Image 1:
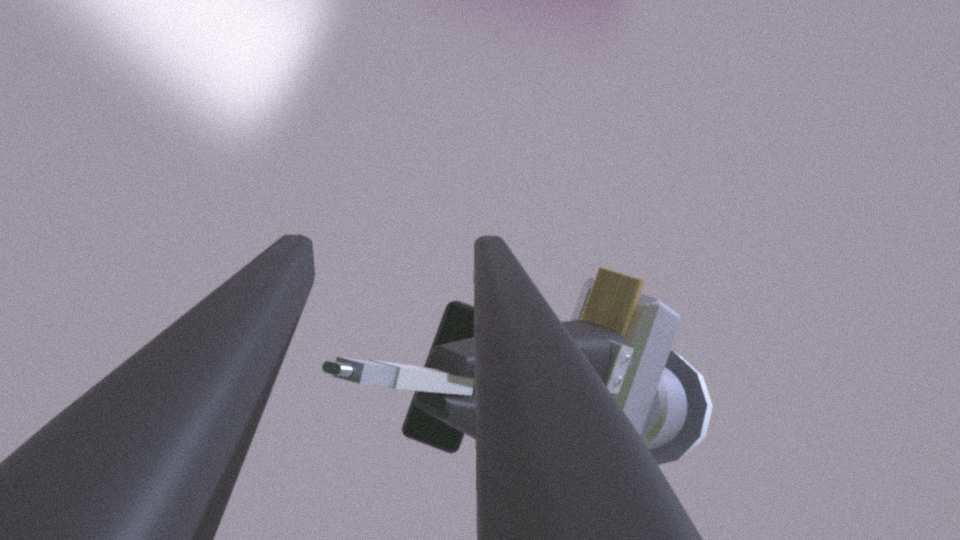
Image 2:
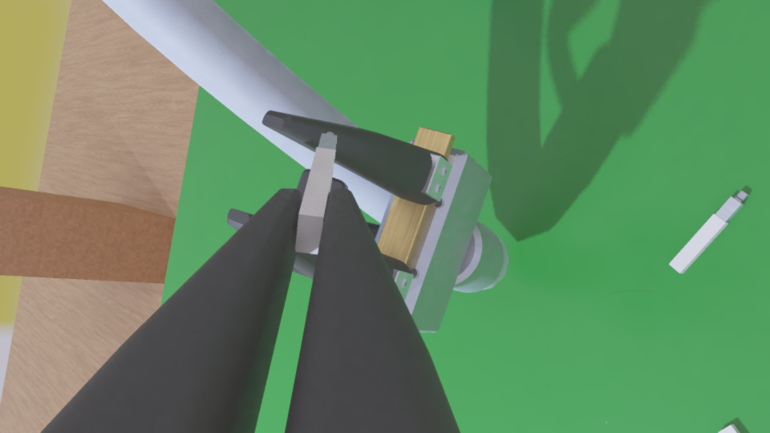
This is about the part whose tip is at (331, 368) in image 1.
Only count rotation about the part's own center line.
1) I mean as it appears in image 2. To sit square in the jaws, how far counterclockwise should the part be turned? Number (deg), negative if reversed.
8
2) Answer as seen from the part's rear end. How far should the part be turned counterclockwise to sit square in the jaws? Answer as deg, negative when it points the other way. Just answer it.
8
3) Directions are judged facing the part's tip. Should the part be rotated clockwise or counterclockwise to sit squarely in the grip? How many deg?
Clockwise, 8 degrees
